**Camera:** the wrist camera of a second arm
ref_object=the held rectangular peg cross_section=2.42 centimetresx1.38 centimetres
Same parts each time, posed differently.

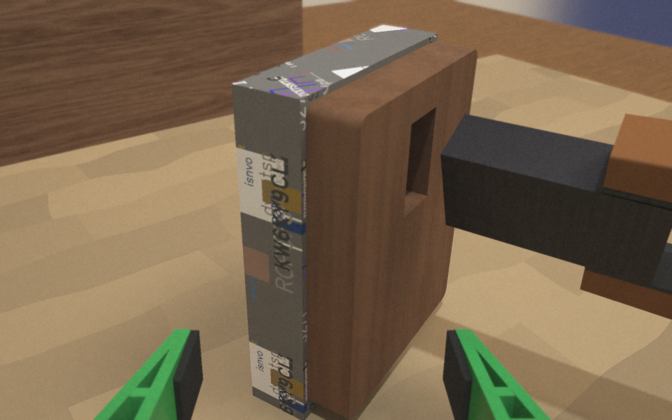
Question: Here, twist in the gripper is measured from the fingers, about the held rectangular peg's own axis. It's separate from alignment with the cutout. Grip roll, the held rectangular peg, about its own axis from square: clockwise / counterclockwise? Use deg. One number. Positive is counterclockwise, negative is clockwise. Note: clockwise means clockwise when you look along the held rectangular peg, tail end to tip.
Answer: 0.0
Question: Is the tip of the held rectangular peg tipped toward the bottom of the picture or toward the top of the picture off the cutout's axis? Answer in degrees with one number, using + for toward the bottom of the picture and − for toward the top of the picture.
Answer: 0.0
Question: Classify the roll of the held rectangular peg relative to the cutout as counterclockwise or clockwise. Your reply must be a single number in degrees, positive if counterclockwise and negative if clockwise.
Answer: 22.4
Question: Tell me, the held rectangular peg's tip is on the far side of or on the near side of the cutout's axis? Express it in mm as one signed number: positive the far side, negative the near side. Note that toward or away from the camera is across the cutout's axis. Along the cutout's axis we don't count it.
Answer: 0.0
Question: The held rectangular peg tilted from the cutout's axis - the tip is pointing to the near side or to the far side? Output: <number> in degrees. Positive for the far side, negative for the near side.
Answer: 0.0
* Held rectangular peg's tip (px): (454, 171)
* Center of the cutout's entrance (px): (419, 162)
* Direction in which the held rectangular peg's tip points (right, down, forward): [-0.85, -0.27, 0.45]

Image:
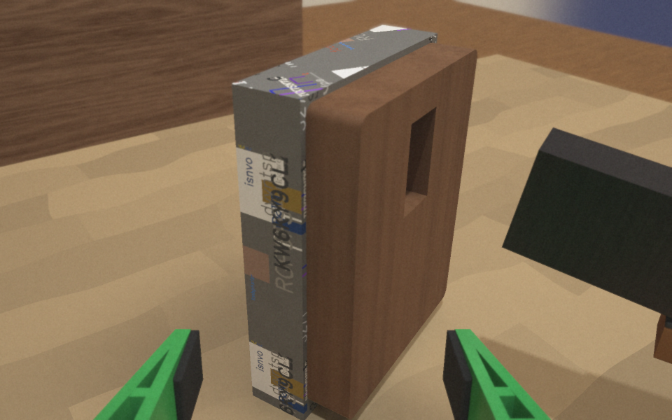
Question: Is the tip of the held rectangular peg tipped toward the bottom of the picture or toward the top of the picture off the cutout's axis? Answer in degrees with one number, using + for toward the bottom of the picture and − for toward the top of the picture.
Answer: -6.5
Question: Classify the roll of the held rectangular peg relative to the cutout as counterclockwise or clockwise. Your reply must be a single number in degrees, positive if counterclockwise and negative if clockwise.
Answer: 0.0
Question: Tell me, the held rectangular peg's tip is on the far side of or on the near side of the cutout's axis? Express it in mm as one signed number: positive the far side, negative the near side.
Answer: -5.0
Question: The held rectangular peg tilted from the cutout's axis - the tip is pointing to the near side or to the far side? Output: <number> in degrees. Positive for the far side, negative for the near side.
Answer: -6.4
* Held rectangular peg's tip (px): (527, 187)
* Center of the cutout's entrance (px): (419, 162)
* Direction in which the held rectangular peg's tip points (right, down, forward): [-0.86, -0.38, 0.33]

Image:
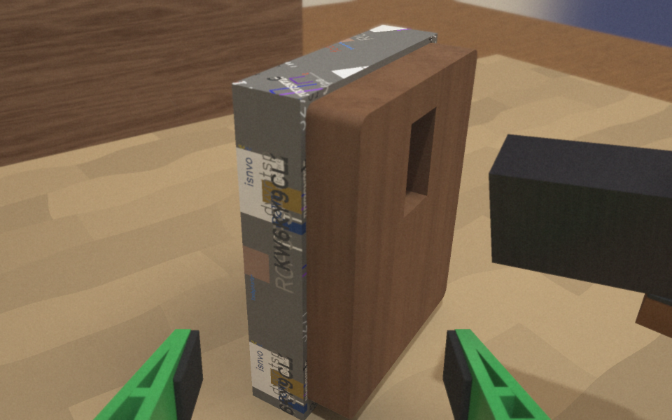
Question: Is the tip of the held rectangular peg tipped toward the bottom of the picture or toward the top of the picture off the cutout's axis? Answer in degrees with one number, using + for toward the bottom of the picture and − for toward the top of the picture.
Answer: 6.4
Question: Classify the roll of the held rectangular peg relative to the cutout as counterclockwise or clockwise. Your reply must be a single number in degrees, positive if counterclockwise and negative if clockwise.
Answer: 14.4
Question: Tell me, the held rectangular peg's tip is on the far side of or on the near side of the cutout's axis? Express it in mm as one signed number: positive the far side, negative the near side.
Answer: -10.1
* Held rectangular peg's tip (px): (499, 199)
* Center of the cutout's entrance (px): (419, 162)
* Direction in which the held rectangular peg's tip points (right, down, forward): [-0.87, -0.16, 0.46]

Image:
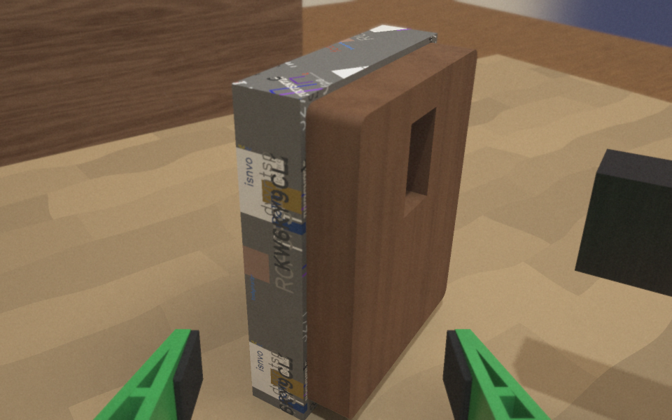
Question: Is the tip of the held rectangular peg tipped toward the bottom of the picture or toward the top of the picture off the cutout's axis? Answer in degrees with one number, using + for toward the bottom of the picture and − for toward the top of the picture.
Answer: 2.0
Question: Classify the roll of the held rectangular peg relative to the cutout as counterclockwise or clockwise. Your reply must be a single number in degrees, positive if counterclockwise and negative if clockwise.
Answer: 0.9
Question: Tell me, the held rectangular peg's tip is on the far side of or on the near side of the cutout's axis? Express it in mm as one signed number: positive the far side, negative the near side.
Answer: 5.4
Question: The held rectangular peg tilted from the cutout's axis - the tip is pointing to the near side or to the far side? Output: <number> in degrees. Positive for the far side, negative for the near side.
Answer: -0.6
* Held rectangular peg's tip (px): (590, 210)
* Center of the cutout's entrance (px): (419, 162)
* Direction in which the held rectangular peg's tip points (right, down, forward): [-0.87, -0.24, 0.44]

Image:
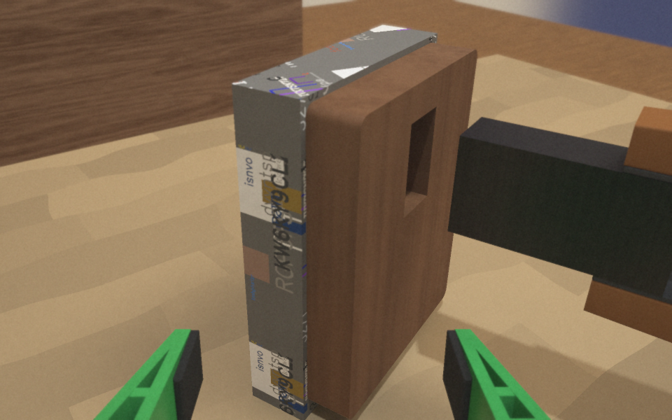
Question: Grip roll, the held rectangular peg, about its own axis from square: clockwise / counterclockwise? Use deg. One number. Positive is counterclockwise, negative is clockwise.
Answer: 0.0
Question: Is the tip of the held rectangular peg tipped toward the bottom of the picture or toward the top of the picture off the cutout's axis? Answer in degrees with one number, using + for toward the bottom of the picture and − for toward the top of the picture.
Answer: 0.0
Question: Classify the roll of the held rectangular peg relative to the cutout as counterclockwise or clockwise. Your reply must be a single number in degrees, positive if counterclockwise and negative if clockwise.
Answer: 0.0
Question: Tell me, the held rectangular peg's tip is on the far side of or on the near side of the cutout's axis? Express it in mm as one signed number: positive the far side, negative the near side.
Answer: 0.0
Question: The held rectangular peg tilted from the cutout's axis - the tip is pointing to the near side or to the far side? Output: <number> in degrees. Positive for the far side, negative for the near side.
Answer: 0.0
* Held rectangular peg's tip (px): (464, 174)
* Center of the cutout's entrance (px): (419, 162)
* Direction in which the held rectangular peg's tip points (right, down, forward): [-0.85, -0.27, 0.45]

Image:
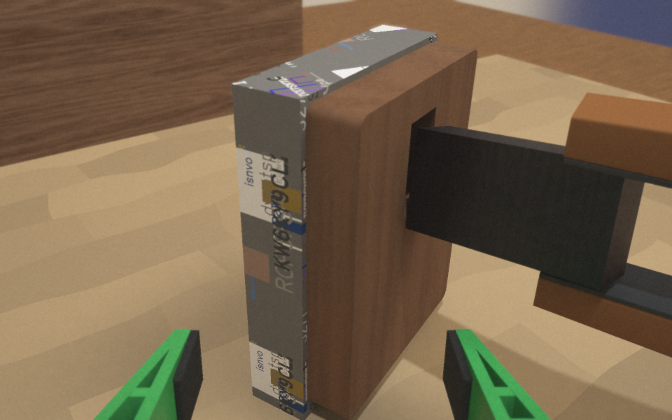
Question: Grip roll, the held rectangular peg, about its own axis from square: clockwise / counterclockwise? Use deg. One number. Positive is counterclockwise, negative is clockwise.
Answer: -18.9
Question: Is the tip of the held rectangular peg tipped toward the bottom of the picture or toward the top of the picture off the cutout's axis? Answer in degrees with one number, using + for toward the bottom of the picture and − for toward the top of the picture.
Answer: 1.2
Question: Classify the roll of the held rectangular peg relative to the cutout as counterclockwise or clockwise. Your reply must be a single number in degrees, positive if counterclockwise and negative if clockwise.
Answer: -13.9
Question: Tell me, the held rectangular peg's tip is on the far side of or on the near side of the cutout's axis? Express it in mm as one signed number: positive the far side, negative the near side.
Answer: 1.2
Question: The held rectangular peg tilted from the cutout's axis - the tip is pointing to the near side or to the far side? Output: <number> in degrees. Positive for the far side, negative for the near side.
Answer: 12.9
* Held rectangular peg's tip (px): (427, 176)
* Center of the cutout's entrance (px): (419, 162)
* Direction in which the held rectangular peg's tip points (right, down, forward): [-0.73, -0.24, 0.64]

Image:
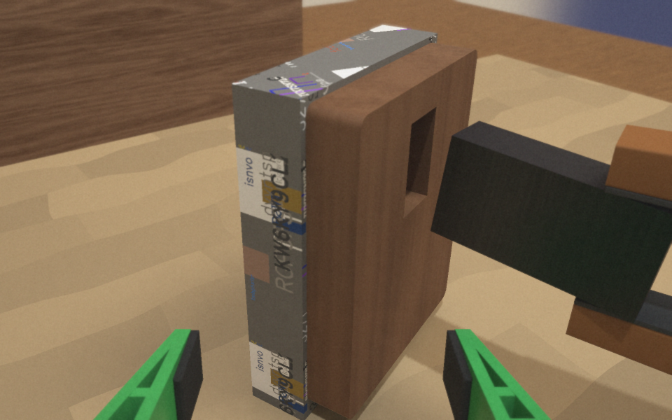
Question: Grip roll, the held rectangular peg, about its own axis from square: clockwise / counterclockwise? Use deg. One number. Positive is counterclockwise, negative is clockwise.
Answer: -3.0
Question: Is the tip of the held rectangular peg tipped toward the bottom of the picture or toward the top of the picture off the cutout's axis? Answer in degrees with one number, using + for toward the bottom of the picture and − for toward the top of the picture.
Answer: -6.6
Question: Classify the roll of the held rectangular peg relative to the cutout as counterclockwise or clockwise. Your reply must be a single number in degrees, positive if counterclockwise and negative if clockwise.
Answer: -2.8
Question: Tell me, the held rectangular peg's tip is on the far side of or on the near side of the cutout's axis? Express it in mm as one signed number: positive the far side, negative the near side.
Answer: -2.2
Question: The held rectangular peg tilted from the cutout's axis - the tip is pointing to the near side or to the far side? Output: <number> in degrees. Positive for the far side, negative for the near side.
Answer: 3.0
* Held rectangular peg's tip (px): (454, 176)
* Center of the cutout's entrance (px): (419, 162)
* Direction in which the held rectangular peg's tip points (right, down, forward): [-0.79, -0.38, 0.48]

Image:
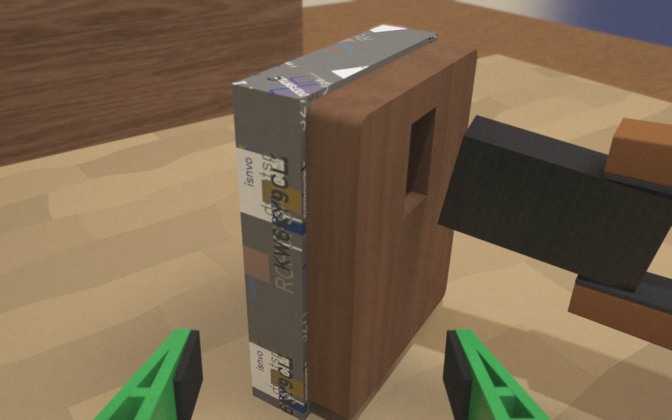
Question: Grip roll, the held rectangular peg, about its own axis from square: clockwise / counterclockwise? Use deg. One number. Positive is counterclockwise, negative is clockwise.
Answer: 0.6
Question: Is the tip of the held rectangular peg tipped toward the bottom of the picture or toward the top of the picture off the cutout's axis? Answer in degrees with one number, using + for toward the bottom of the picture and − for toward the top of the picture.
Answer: -3.9
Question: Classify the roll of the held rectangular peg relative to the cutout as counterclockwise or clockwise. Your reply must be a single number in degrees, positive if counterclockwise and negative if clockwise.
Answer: 0.0
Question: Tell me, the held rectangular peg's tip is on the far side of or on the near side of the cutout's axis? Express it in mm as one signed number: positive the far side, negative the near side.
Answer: 3.4
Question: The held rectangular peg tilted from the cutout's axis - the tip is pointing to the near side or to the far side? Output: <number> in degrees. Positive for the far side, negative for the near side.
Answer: -11.3
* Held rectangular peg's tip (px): (456, 169)
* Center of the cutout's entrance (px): (419, 162)
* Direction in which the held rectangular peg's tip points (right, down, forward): [-0.91, -0.33, 0.26]
